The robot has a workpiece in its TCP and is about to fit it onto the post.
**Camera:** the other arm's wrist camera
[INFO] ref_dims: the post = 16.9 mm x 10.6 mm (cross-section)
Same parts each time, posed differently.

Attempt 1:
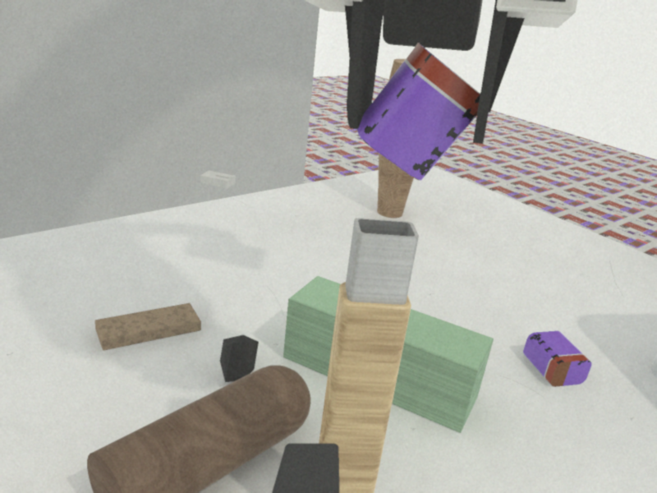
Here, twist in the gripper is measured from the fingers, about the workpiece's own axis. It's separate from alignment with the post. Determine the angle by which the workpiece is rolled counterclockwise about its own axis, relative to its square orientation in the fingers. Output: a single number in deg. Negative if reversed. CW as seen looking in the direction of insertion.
21
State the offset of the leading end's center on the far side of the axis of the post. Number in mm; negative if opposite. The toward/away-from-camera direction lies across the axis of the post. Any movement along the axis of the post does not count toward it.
10
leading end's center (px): [388, 152]
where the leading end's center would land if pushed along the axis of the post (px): [378, 212]
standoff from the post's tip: 18 mm

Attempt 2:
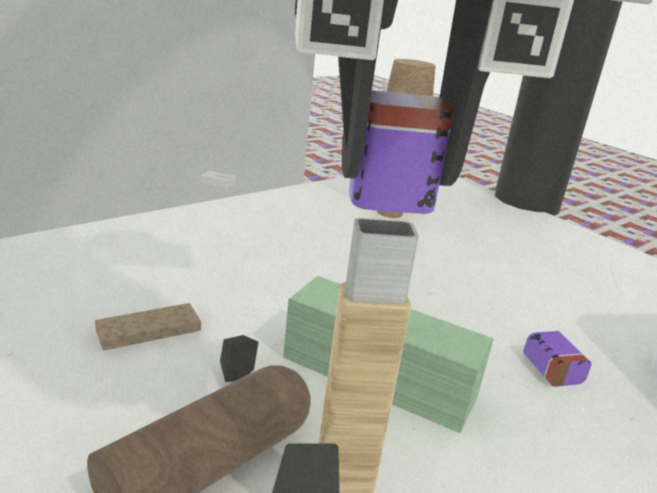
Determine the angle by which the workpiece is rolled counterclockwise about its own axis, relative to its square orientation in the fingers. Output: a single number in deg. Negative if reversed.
0
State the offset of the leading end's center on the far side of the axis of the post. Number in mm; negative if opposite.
0
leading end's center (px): [390, 200]
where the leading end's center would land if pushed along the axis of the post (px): [386, 227]
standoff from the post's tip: 8 mm

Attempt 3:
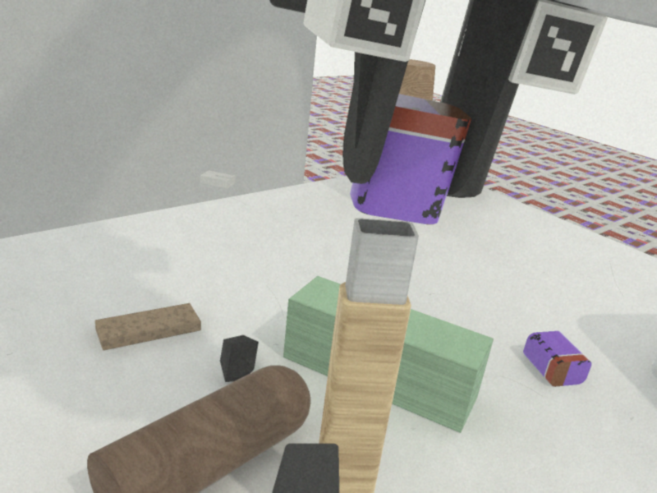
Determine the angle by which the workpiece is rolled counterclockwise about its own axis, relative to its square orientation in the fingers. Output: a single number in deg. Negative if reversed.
-8
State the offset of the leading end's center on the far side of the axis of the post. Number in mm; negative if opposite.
-7
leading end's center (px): [393, 207]
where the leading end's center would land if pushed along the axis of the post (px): [388, 238]
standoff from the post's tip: 9 mm

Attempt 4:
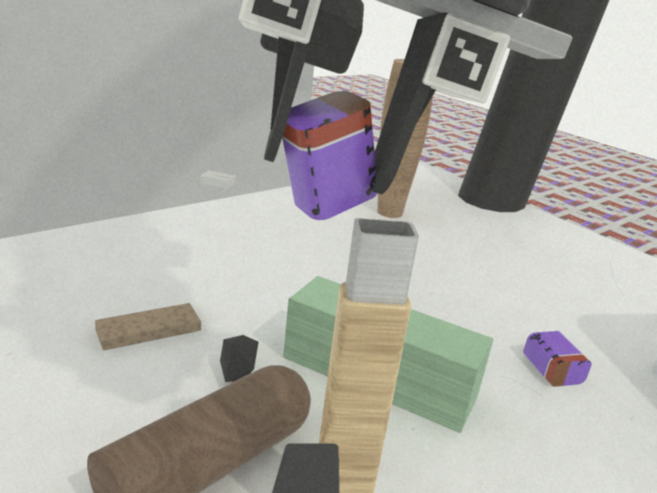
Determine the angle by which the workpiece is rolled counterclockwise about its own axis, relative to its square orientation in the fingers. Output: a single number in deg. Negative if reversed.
33
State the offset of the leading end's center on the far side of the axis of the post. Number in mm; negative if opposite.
8
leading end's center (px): [336, 197]
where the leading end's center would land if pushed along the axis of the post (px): [334, 208]
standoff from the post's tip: 3 mm

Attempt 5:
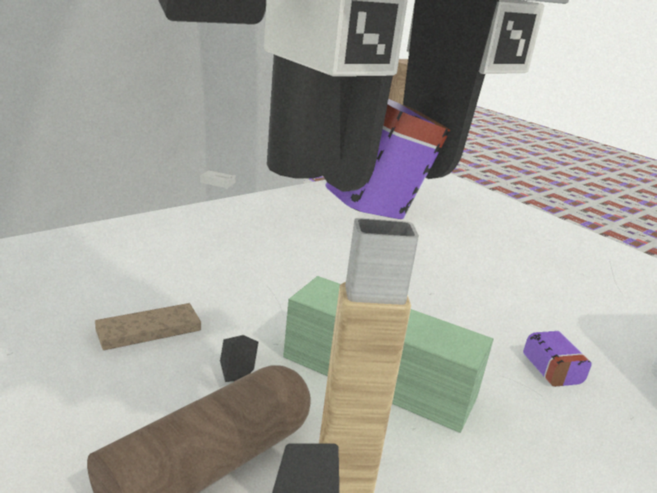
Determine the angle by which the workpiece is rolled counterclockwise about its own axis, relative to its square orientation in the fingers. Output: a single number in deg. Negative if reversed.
-1
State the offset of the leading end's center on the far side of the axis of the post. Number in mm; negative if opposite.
2
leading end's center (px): [364, 202]
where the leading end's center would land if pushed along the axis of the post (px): [361, 221]
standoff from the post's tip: 6 mm

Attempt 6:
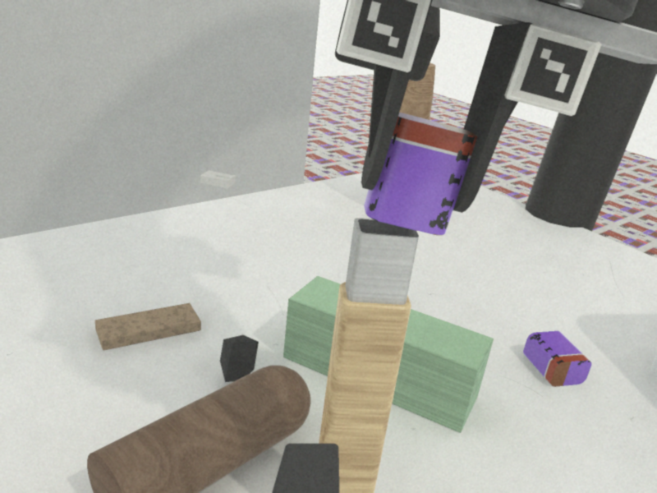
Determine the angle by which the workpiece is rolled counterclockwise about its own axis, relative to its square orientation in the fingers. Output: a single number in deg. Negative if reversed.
0
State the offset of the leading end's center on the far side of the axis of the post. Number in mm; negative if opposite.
2
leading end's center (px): [403, 220]
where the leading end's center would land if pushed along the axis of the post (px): [402, 227]
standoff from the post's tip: 2 mm

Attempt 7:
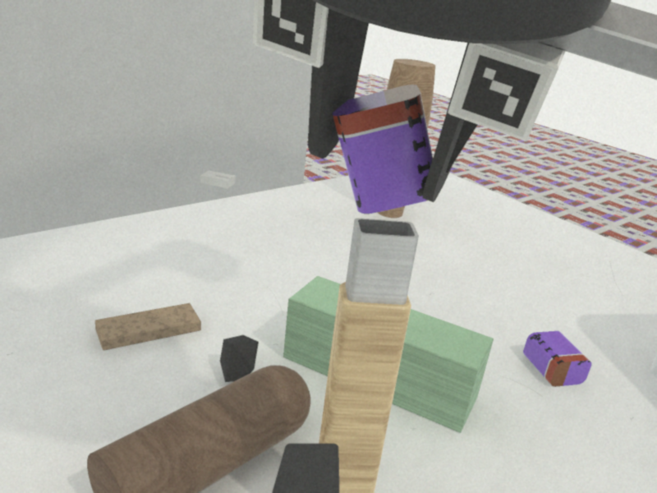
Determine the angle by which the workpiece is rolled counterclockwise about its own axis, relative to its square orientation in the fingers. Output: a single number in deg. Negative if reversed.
23
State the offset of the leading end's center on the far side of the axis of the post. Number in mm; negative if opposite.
3
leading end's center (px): [397, 196]
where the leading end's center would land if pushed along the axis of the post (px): [392, 223]
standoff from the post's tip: 8 mm

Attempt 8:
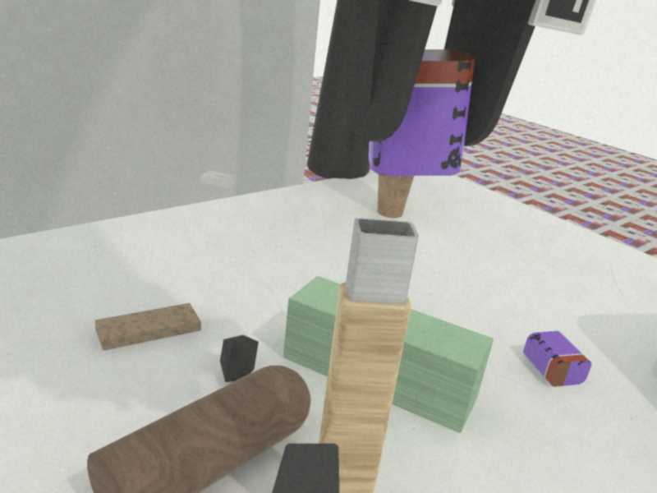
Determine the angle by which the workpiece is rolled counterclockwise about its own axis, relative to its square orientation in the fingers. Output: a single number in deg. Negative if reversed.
-27
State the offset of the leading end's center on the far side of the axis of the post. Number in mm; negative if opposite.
-3
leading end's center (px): [413, 165]
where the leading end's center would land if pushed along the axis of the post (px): [401, 234]
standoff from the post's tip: 20 mm
